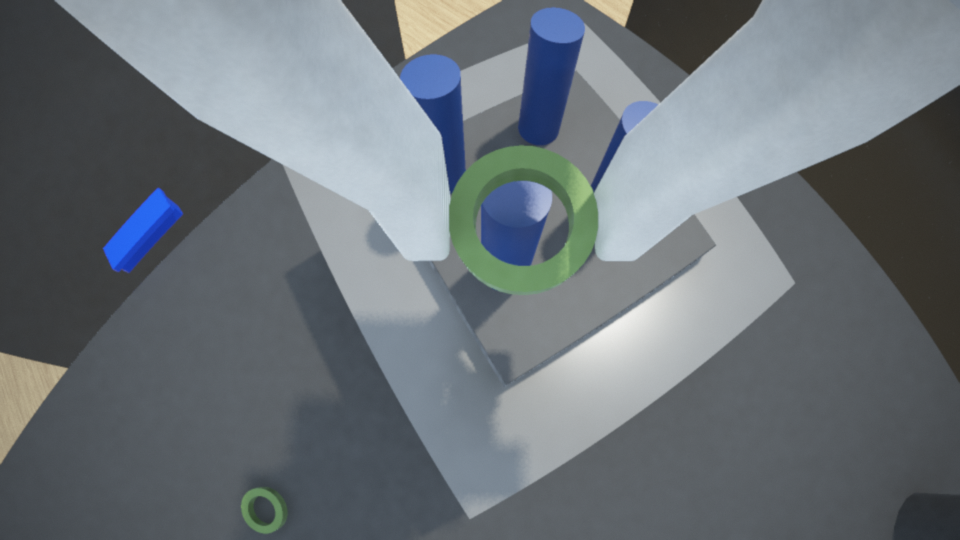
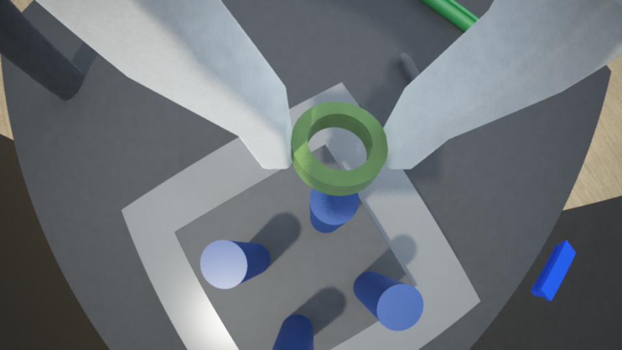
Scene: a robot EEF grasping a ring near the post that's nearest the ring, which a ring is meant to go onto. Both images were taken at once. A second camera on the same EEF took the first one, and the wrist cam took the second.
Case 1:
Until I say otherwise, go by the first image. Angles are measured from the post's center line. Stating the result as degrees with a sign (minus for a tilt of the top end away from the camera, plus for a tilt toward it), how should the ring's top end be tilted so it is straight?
-10.5°

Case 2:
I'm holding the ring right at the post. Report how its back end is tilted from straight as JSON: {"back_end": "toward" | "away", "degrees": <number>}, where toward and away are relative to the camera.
{"back_end": "toward", "degrees": 10.5}

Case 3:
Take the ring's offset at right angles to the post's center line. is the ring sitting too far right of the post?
yes

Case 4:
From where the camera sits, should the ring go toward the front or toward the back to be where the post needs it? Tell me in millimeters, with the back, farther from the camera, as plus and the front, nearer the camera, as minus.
+13.1 mm

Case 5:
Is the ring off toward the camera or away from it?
toward

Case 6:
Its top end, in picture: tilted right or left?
left
